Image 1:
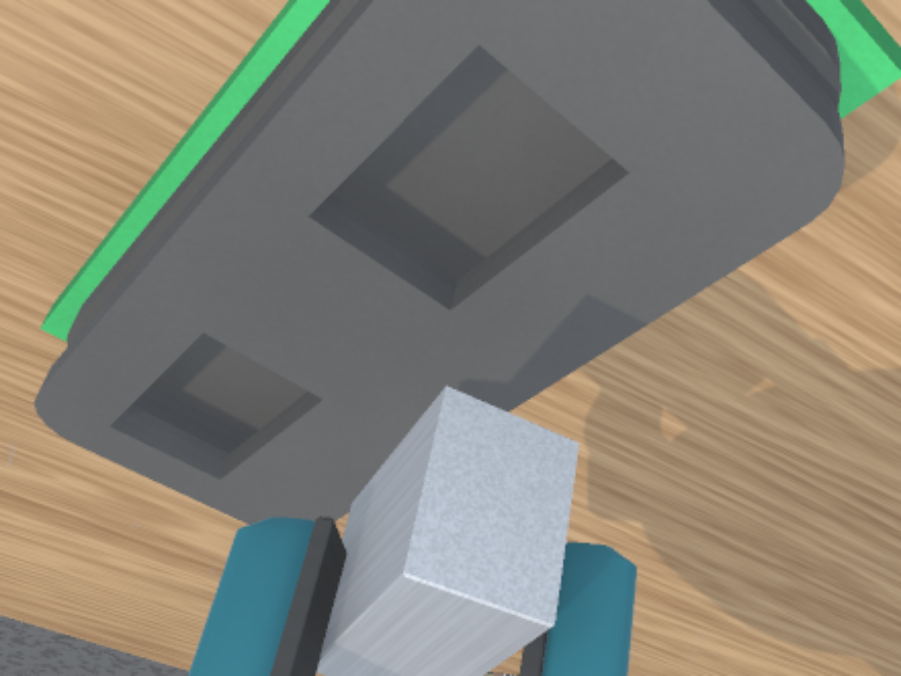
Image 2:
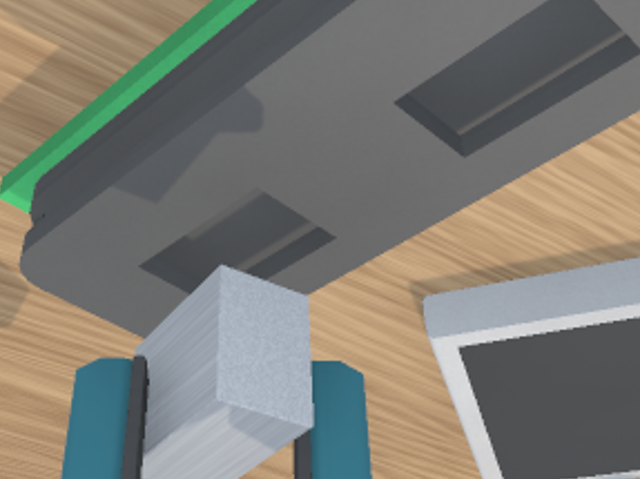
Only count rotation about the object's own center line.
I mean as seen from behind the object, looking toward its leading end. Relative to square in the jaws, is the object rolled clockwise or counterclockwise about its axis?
clockwise

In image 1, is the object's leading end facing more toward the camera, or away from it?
away
